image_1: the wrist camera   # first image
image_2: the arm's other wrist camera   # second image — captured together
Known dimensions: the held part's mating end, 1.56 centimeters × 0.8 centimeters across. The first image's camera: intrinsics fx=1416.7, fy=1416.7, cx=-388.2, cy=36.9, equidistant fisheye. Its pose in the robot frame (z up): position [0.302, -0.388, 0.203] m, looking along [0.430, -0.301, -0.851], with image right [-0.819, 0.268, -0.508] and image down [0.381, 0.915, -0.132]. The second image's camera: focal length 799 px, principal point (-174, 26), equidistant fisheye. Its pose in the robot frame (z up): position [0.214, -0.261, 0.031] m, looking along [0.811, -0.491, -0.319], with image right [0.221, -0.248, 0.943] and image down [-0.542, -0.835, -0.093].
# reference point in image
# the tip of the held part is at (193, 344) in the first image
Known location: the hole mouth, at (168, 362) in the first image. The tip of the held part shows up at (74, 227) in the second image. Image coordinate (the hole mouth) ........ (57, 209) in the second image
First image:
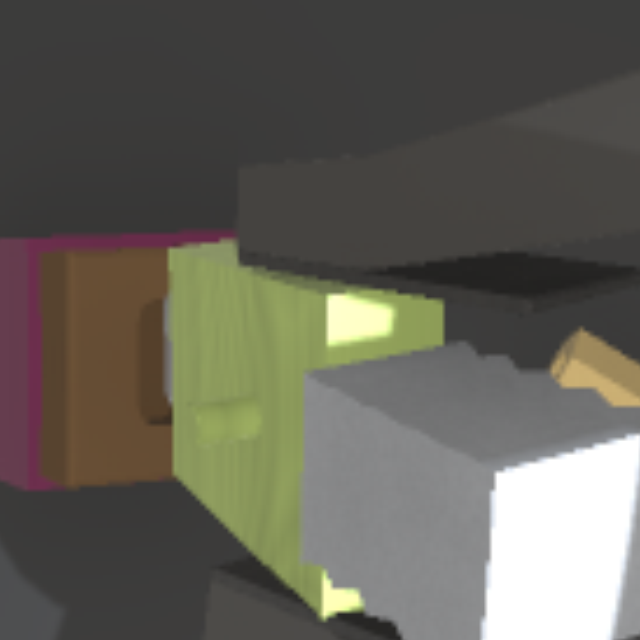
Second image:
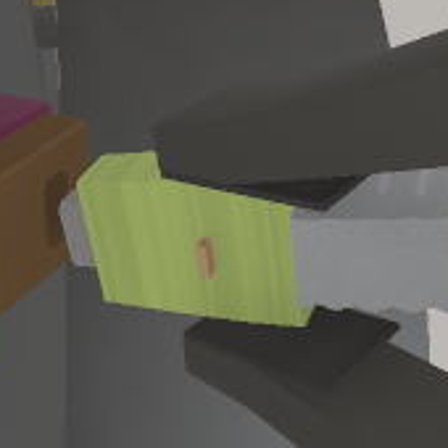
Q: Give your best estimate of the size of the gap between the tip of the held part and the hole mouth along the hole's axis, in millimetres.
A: 5.0
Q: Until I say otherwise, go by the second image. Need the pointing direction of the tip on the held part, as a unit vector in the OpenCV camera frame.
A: [-0.65, 0.10, 0.76]
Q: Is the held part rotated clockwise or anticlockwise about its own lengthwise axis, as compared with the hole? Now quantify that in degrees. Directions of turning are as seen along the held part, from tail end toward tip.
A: 5° anticlockwise
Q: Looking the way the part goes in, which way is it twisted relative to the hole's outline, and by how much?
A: Counterclockwise, 5°
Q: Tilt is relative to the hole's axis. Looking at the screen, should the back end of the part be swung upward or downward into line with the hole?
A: downward
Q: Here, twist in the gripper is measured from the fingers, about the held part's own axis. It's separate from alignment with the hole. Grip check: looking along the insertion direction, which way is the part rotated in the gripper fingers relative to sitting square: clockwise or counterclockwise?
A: Counterclockwise
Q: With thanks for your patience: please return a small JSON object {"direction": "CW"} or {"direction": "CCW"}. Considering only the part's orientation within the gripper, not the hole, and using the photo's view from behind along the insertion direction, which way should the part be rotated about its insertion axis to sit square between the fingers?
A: {"direction": "CW"}
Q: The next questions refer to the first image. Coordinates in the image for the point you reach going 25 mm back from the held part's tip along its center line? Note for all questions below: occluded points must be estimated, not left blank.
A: (278, 392)
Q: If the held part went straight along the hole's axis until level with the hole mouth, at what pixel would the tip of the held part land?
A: (176, 342)
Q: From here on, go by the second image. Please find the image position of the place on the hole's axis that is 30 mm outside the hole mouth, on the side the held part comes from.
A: (187, 240)
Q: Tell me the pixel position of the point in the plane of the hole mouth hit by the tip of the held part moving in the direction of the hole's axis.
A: (54, 222)
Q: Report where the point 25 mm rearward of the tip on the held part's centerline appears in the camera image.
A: (186, 232)
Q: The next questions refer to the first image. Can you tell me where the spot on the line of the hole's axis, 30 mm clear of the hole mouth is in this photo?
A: (282, 378)
